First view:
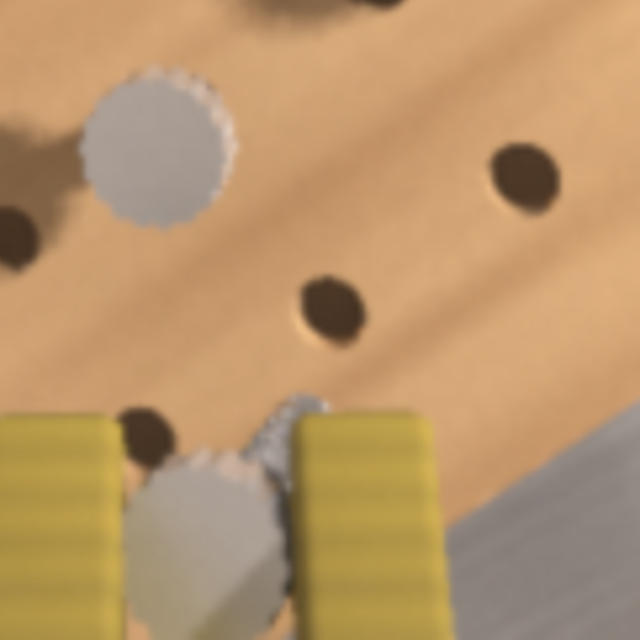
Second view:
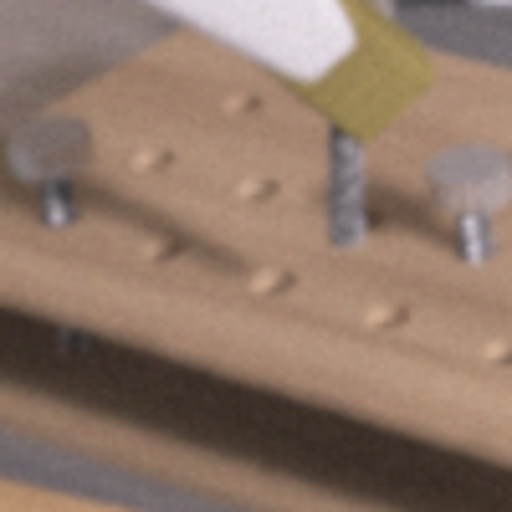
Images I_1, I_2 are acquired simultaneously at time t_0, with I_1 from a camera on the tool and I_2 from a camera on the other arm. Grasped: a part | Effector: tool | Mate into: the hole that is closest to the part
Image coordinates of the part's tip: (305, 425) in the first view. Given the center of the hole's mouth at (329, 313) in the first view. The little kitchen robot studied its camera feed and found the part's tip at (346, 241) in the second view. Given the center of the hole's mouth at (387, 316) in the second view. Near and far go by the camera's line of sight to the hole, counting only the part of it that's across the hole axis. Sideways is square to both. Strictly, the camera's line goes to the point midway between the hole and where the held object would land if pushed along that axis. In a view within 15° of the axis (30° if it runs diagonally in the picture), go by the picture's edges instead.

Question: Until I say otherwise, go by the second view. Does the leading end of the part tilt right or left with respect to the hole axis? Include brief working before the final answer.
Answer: Leading end at (346, 241)
10 mm back along its center line: (345, 126)
If it were straight, that would be at (333, 130)
The difference has a component of 12.2 px right
At about 12.61 px/mm, that's 12.2 / 12.61 = 1.0 mm
Its back end leans asin(1.0 / 10) = 6° that way, so its leading end points left
Answer: left
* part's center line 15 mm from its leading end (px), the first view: (232, 518)
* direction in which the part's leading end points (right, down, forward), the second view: [-0.02, 0.96, 0.27]
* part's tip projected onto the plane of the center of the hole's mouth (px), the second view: (354, 323)
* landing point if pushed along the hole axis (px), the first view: (329, 369)
